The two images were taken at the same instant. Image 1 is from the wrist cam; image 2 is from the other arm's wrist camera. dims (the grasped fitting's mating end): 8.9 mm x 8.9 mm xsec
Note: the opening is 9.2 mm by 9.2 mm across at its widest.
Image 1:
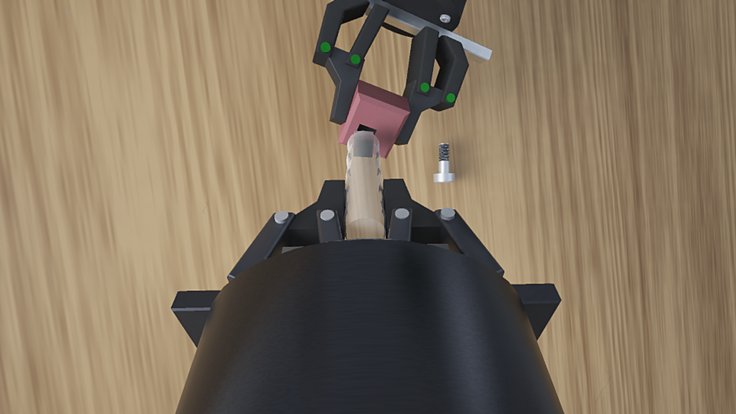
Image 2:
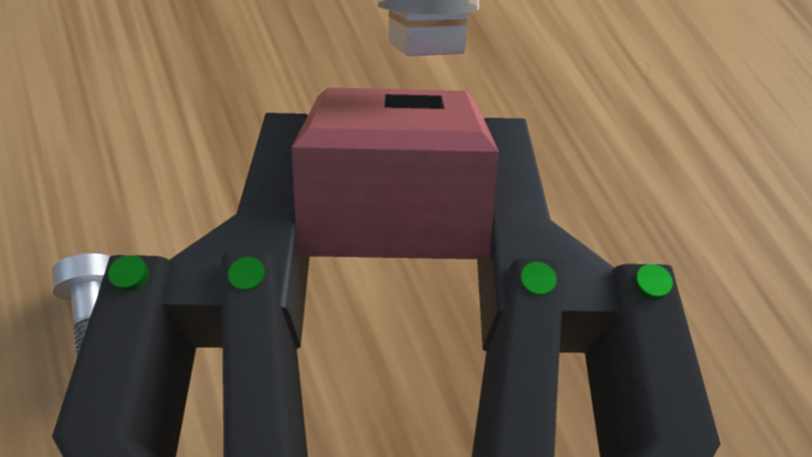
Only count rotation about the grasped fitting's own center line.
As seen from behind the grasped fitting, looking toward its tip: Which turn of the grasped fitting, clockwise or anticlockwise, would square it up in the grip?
anticlockwise
